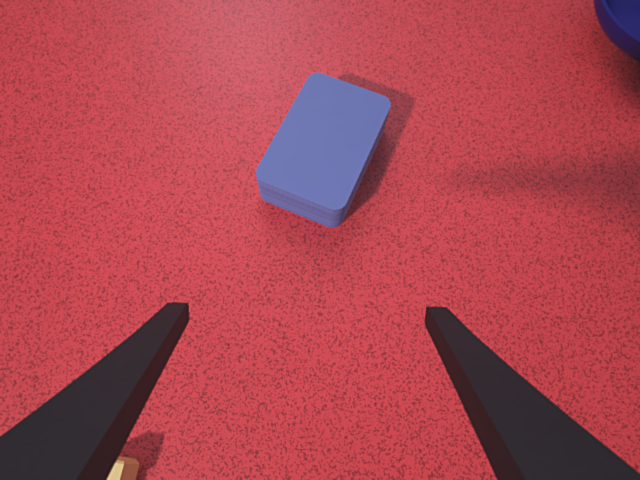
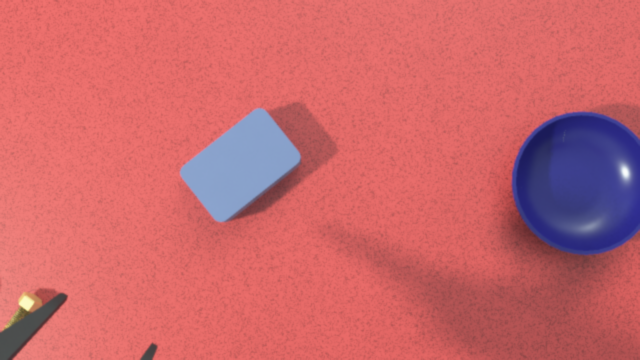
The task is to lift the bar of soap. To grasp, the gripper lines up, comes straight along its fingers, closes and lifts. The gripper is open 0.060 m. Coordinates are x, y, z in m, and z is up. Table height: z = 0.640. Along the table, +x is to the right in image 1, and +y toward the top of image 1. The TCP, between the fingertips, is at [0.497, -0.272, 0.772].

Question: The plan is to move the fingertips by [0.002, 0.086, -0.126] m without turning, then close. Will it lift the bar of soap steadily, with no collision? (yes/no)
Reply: no
